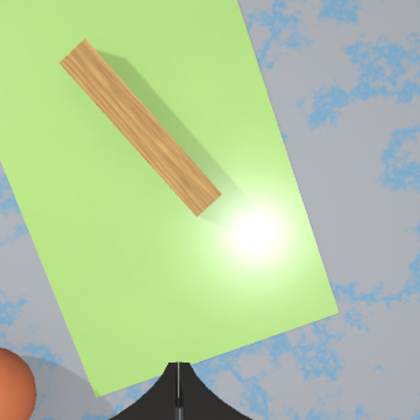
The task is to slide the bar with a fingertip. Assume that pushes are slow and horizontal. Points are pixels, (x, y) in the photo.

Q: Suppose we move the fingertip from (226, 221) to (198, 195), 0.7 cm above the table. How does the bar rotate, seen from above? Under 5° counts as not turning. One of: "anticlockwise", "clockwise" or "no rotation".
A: no rotation
